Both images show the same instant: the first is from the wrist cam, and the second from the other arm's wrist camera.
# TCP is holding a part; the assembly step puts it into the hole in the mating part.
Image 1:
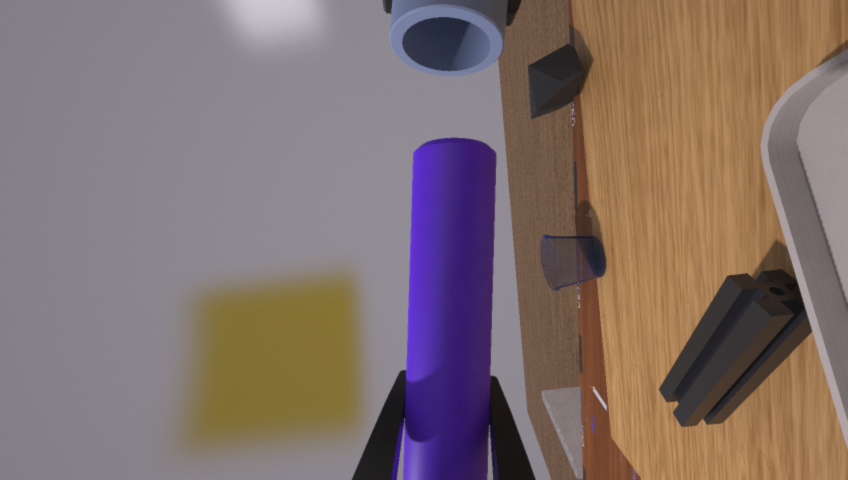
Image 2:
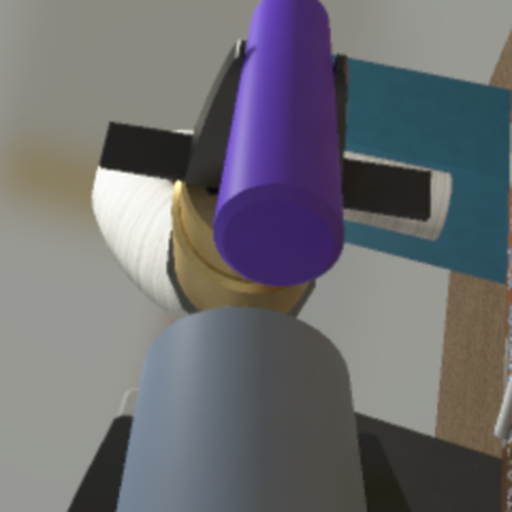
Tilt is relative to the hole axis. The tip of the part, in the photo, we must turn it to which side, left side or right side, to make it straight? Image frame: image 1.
right
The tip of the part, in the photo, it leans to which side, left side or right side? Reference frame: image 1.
left
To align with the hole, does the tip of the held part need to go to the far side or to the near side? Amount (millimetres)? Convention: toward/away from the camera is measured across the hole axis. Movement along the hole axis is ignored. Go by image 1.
near side, 5.0 mm
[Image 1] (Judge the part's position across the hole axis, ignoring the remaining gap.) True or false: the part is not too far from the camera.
False
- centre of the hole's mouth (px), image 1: (445, 47)
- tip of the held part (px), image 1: (454, 149)
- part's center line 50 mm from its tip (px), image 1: (449, 320)
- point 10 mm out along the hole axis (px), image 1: (442, 83)
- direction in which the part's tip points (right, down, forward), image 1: [0.03, -1.00, 0.01]
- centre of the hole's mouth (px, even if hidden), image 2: (244, 379)
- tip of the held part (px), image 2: (277, 244)
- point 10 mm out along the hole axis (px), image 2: (246, 329)
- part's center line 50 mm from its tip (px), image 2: (285, 111)
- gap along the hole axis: 26.4 mm
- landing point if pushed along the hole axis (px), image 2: (280, 360)
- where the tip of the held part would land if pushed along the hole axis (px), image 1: (462, 59)
